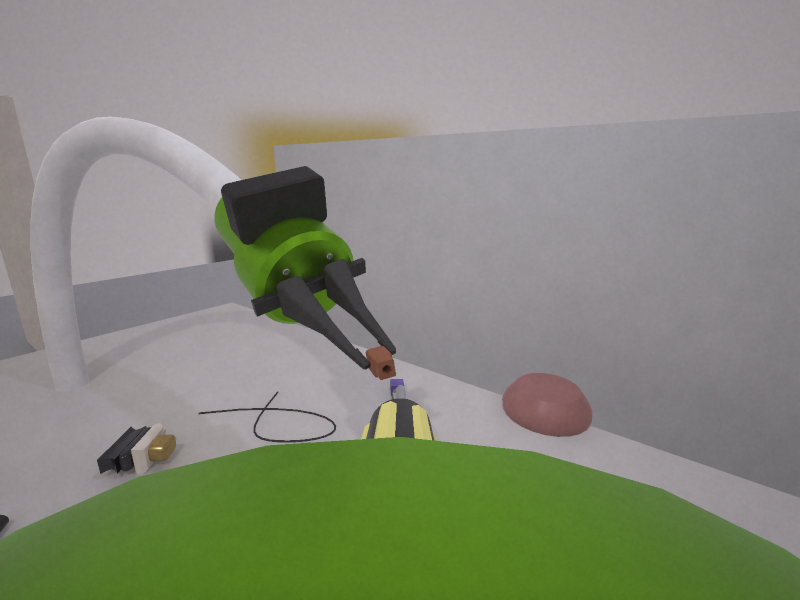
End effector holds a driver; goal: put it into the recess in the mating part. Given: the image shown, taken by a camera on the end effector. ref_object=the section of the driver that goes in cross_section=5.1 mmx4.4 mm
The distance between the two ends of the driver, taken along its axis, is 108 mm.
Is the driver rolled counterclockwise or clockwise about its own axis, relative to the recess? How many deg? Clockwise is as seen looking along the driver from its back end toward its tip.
Unclear from this view: somewhere between 8 deg clockwise and 20 deg counterclockwise. I'd look again from closer, or from another side.
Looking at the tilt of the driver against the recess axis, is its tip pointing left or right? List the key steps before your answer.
Tip at (400, 389)
50 mm back along its center line: (400, 419)
If it were straight, that would be at (440, 437)
The difference has a component of 38.1 px left
At about 2.42 px/mm, that's 38.1 / 2.42 = 15.7 mm
Its back end leans asin(15.7 / 50) = 18° that way, so its tip points right
Final answer: right
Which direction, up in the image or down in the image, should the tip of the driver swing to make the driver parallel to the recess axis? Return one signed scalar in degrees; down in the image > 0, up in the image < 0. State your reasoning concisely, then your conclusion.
Tip at (400, 389)
50 mm back along its center line: (400, 419)
If it were straight, that would be at (440, 437)
The difference has a component of 19.7 px up in the image
At about 2.37 px/mm, that's 19.7 / 2.37 = 8.3 mm
Its back end leans asin(8.3 / 50) = 10° that way, so its tip points down in the image
Final answer: -10
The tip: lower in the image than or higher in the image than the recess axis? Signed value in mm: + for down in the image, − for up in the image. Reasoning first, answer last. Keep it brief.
Tip at (400, 389), recess at (386, 369)
Gap along the axis ≈ 23.9 mm
Pushed straight in, it lands at (387, 373)
Its miss has a component of 4.2 px down in the image
Scale that way ≈ 1.67 px/mm
Offset = 4.2 / 1.67 = 2.5 mm
Final answer: 2.5
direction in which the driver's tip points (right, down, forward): [0.01, -0.01, 1.00]
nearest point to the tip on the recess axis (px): (400, 384)
